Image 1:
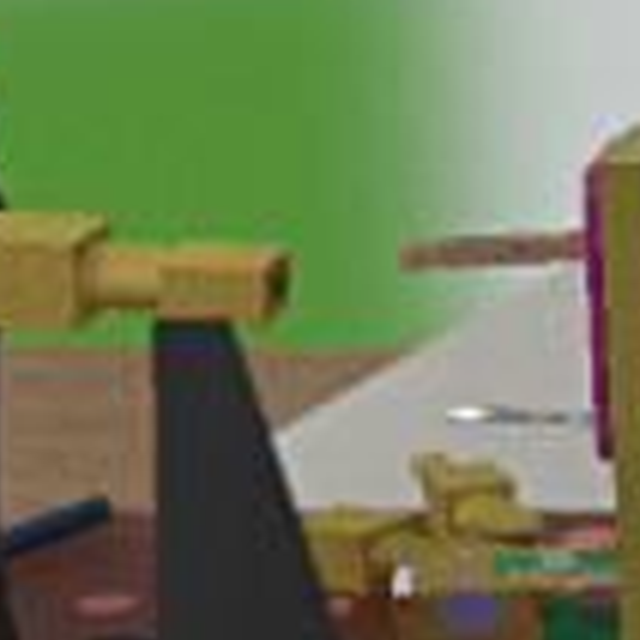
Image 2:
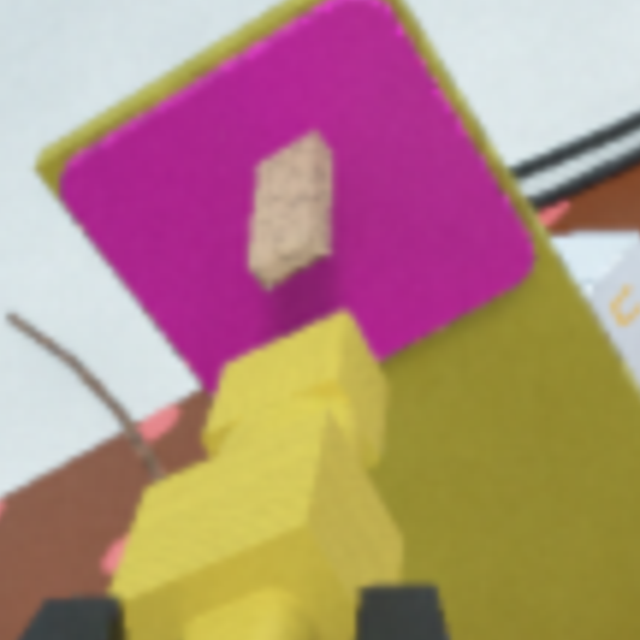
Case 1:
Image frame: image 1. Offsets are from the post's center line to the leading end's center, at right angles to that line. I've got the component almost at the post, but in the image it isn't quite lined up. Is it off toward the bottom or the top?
bottom
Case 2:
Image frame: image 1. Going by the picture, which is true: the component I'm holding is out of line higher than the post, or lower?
lower
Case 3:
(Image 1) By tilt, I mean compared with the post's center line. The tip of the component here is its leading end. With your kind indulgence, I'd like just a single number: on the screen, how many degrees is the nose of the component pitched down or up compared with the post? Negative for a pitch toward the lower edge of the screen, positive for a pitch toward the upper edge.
-6°
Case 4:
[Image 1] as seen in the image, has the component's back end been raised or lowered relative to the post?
it's been raised.
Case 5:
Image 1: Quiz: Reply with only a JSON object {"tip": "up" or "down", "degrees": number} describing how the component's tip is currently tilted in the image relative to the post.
{"tip": "down", "degrees": 6}
